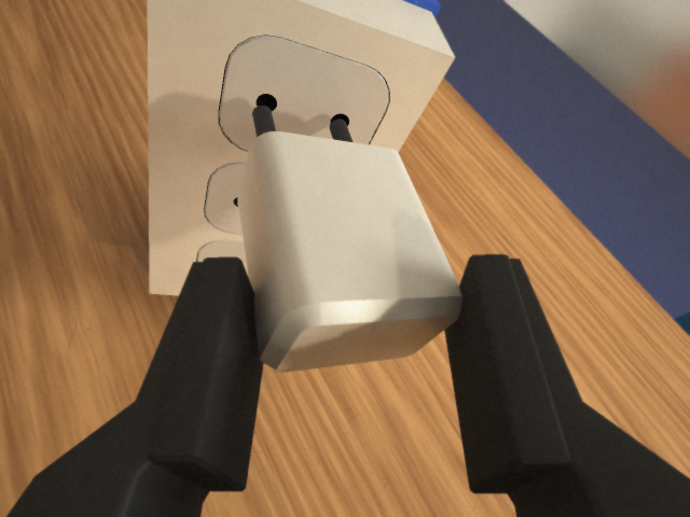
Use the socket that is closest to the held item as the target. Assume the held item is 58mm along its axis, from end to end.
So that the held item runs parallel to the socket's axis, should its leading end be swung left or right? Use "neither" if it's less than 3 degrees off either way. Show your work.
Leading end at (301, 119)
50 mm back along its center line: (355, 303)
If it were straight, that would be at (317, 303)
The difference has a component of 38.3 px right
At about 5.86 px/mm, that's 38.3 / 5.86 = 6.5 mm
Its back end leans asin(6.5 / 50) = 7° that way, so its leading end points left
=> right
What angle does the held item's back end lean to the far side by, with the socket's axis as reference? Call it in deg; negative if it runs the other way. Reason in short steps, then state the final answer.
If it were straight, the held item would be seen about 36° from end-on
It's seen about 39° from end-on
Its back end leans 39 - 36 = 3° to the far side, so its leading end points to the near side
=> 3
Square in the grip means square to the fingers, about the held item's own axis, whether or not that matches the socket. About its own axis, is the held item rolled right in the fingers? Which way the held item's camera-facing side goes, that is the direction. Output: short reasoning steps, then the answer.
Across its leading end, its midline runs from (252, 110) to (344, 126)
Square in the fingers, that would run from (252, 128) to (348, 109)
So it's rolled about 24° right
=> yes
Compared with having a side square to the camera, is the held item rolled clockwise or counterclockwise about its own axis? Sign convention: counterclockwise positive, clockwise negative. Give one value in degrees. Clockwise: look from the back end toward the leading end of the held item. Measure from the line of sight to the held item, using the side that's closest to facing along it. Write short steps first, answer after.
Across its leading end, its midline runs from (252, 110) to (344, 126)
Square to the camera, that would run from (254, 132) to (347, 105)
So it's rolled about 30° clockwise
=> -30
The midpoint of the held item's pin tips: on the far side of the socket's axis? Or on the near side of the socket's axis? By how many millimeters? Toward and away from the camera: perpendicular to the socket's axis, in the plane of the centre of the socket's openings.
2.0 mm to the near side
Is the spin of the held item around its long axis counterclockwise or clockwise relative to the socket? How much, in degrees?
0 degrees
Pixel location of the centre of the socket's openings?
(304, 112)
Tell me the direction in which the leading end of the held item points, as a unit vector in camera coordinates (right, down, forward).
[-0.25, -0.82, 0.51]
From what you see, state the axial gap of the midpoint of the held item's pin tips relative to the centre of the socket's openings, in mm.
5.2
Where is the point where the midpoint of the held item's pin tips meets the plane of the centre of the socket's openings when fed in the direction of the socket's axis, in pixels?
(300, 106)
